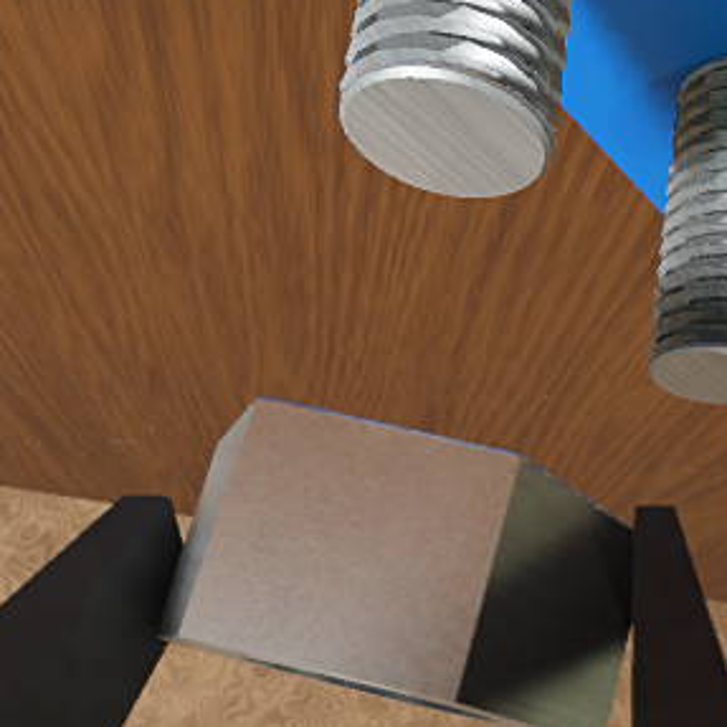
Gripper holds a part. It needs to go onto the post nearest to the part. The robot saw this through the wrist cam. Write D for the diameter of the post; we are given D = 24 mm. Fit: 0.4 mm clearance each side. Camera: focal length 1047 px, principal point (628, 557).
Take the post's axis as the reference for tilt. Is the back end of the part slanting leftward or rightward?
It slants leftward.

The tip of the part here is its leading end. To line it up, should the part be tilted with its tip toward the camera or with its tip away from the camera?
Tilt it 2° with its tip away from the camera.

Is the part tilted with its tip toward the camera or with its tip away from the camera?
It's tilted 2° with its tip toward the camera.

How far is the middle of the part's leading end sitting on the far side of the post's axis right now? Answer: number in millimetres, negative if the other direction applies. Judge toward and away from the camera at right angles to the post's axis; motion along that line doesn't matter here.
-3.8
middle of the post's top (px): (445, 142)
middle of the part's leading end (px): (432, 489)
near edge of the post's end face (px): (453, 81)
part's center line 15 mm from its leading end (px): (390, 636)
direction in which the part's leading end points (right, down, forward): [0.23, -0.95, 0.21]
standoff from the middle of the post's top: 39.9 mm
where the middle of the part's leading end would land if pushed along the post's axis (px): (487, 131)
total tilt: 7°
